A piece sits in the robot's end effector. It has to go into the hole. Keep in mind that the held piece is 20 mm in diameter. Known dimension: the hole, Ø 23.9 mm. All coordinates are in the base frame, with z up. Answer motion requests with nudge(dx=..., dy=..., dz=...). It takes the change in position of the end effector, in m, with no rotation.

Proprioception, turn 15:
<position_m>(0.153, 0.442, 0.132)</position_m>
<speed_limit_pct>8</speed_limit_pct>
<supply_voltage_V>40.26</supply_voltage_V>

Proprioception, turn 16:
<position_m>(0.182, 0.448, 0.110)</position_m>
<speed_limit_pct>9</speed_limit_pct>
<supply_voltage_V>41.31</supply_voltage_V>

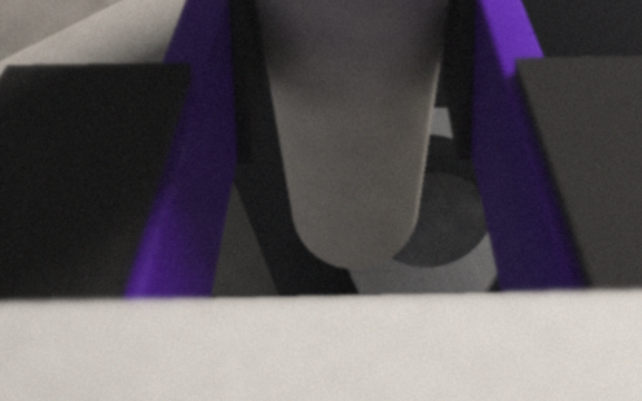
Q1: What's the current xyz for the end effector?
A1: (0.182, 0.448, 0.110)
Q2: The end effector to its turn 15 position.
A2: nudge(dx=-0.029, dy=-0.006, dz=0.022)
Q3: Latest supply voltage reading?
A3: 41.31 V
